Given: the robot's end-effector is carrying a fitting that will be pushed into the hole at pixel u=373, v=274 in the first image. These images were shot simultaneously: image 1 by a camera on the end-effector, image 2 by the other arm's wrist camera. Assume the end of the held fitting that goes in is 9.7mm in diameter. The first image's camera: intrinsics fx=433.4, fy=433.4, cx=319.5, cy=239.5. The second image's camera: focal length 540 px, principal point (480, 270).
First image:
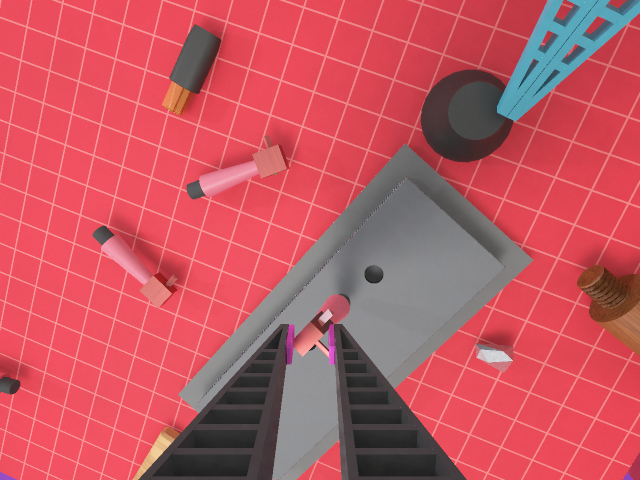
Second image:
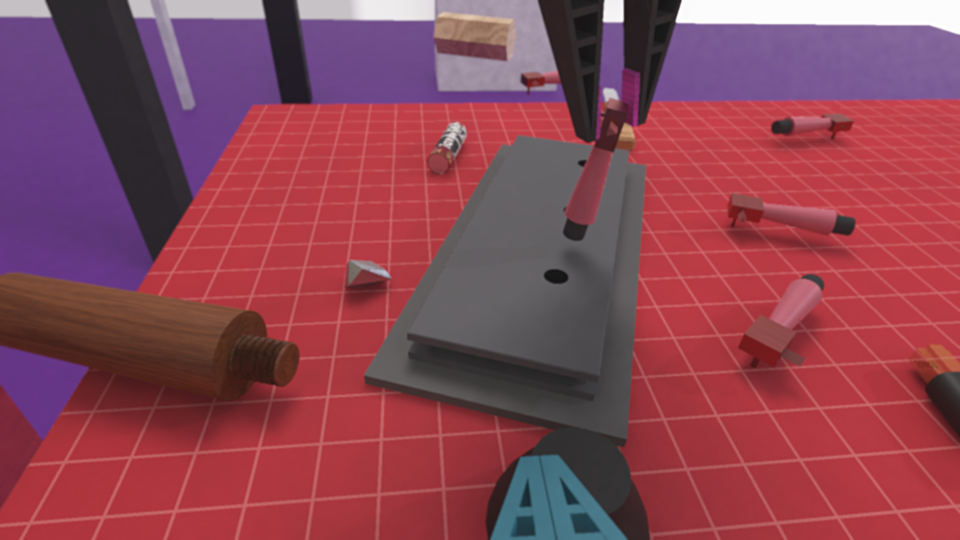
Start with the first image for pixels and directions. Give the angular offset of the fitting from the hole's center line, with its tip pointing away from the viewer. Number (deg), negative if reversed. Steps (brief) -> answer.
Tip at (342, 302)
50 mm back along its center line: (313, 332)
If it were straight, that would be at (330, 339)
The difference has a component of 2.4 px toward the viewer
At about 2.17 px/mm, that's 2.4 / 2.17 = 1.1 mm
Its back end leans asin(1.1 / 50) = 1° that way, so its tip points away from the viewer
So: 1

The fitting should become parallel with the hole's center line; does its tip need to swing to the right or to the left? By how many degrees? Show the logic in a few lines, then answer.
Tip at (342, 302)
50 mm back along its center line: (313, 332)
If it were straight, that would be at (330, 339)
The difference has a component of 18.4 px to the left
At about 2.32 px/mm, that's 18.4 / 2.32 = 7.9 mm
Its back end leans asin(7.9 / 50) = 9° that way, so its tip points to the right
So: 9 degrees left

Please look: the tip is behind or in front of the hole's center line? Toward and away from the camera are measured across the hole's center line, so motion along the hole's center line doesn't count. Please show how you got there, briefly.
The first image: tip at (342, 302), hole at (373, 274)
The second image: tip at (573, 235), hole at (556, 276)
Let g be the gap along the axis, d the offset away from the first image's camera, and s the offset to the right in the first image
s ≈ -13.6 mm
In the first image it looks 16.9 mm out along the axis: 0.26 g + 0.96 d + 0.11 s = 16.9
In the second image it looks 19.0 mm out along the axis: 0.8 g + 0.54 d - 0.27 s = 19.0
Solving: g = 7.6 mm, d = 17.1 mm
So: behind

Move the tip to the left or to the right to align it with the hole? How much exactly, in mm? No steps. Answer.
13.6 mm right
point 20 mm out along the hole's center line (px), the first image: (372, 284)
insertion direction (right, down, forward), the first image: [0.15, -0.18, 0.97]
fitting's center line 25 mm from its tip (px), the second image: (590, 184)
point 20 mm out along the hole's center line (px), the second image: (562, 236)
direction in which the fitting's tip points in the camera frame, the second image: [-0.19, 0.79, 0.58]
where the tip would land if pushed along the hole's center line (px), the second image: (570, 249)
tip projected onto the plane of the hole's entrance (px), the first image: (343, 297)

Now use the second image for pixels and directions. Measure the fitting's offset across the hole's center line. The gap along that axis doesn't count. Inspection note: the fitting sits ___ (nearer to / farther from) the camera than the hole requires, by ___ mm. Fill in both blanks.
Farther from, 21.3 mm

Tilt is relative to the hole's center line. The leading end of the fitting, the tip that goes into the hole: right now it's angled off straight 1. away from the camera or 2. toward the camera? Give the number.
2

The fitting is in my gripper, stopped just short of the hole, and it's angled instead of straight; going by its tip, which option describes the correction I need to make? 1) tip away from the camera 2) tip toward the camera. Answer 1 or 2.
1
